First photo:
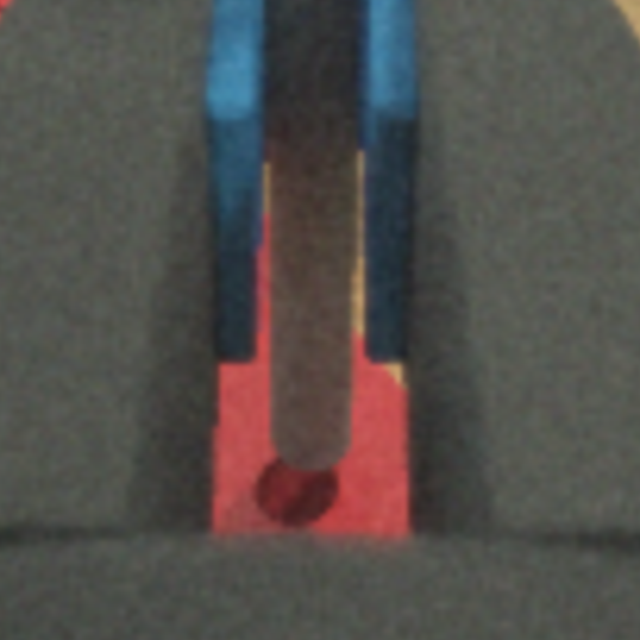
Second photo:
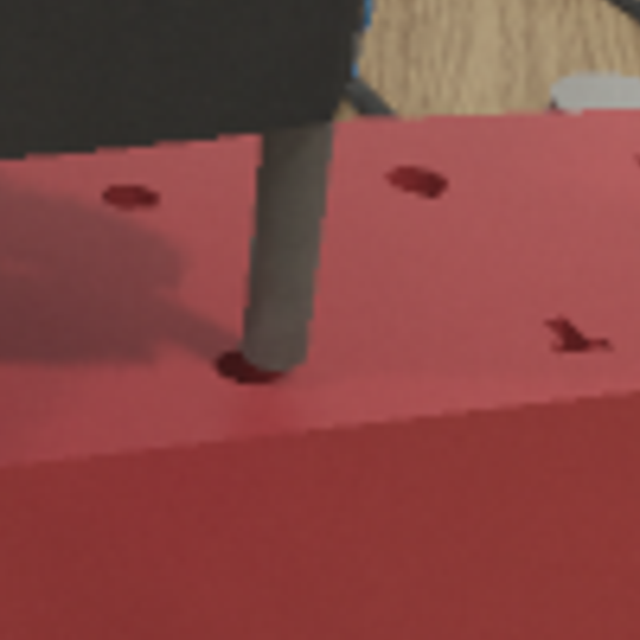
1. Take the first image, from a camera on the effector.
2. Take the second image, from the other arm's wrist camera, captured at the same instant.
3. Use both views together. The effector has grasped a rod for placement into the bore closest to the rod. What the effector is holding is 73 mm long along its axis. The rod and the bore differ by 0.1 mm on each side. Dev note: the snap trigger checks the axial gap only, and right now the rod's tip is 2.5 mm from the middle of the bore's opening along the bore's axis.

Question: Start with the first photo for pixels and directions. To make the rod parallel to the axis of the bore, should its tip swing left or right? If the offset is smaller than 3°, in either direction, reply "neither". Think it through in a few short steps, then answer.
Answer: Tip at [311, 436]
30 mm back along its center line: [312, 73]
If it were straight, that would be at [245, 77]
The difference has a component of 66.7 px right
At about 18.63 px/mm, that's 66.7 / 18.63 = 3.6 mm
Its back end leans asin(3.6 / 30) = 7° that way, so its tip points left
Answer: Right
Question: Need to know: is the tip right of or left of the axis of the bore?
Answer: Right
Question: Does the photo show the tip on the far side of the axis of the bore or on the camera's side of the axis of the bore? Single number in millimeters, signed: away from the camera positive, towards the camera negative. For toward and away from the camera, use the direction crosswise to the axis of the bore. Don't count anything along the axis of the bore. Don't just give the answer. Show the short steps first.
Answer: The first photo: tip at [311, 436], bore at [297, 488]
The second photo: tip at [274, 350], bore at [249, 367]
Let g be the gap along the axis, d the offset away from the first photo's camera, and s the offset to the right in the first photo
s ≈ 1.5 mm
In the first photo it looks 2.8 mm out along the axis: 0.6 g + 0.8 d - 0.01 s = 2.8
In the second photo it looks 1.5 mm out along the axis: 0.87 g + 0.03 d - 0.5 s = 1.5
Solving: g = 2.5 mm, d = 1.6 mm
Answer: 1.6
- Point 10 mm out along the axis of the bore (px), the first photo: [276, 384]
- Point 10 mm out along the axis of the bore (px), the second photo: [261, 252]
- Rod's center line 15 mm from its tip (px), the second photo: [292, 182]
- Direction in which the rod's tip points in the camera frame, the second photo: [-0.12, 0.77, 0.63]
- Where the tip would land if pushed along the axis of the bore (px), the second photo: [271, 378]
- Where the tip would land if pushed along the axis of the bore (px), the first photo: [315, 461]
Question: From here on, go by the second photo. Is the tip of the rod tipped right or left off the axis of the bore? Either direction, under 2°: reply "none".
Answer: none
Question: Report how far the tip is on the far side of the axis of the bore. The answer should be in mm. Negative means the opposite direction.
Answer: -1.4
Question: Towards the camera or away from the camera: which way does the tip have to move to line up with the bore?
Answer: Away
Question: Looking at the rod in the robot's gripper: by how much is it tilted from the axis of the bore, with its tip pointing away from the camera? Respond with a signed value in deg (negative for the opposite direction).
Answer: 7
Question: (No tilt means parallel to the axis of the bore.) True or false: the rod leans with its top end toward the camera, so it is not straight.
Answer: True
